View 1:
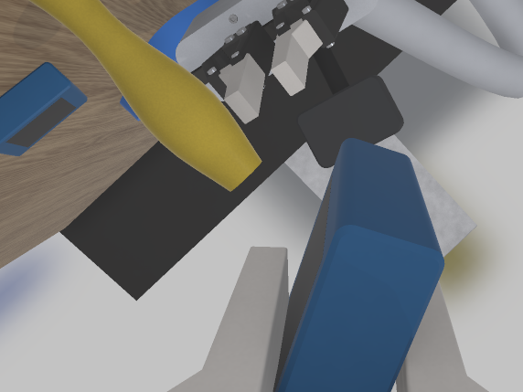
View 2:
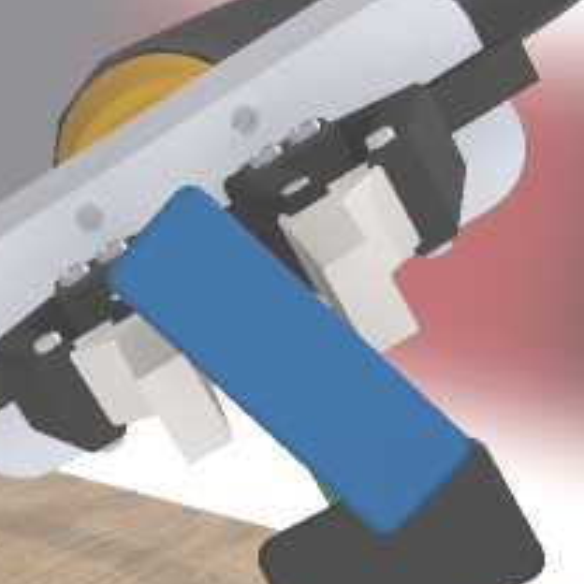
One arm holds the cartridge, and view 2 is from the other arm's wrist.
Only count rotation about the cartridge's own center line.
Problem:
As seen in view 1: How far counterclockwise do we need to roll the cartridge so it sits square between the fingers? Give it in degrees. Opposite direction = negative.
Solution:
17

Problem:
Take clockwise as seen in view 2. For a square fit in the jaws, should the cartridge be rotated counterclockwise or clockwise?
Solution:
Clockwise

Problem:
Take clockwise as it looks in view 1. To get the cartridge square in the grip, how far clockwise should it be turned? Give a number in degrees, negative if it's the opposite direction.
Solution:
-17

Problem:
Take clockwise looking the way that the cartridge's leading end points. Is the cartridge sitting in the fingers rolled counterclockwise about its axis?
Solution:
No
